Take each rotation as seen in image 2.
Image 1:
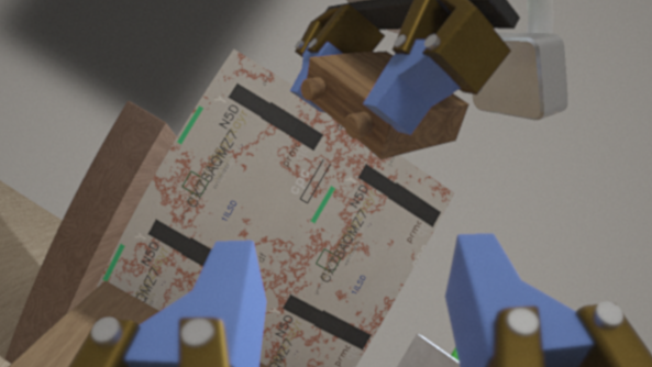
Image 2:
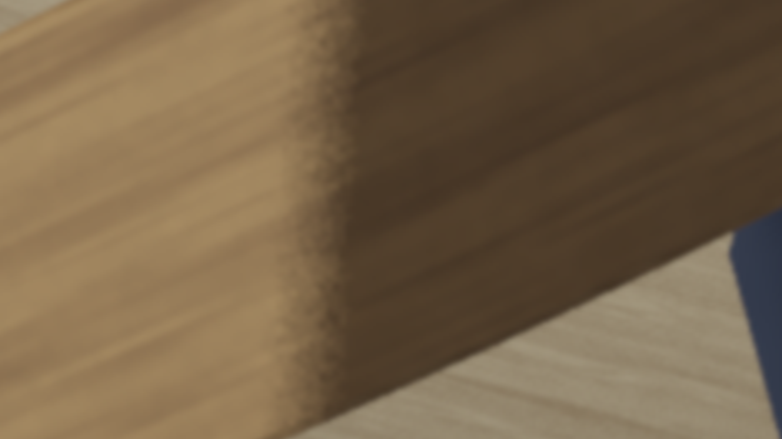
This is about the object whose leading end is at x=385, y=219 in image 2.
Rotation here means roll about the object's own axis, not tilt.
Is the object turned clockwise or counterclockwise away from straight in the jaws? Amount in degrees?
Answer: counterclockwise, 23°
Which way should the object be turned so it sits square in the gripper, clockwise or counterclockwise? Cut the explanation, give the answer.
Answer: clockwise
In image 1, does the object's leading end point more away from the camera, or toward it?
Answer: toward
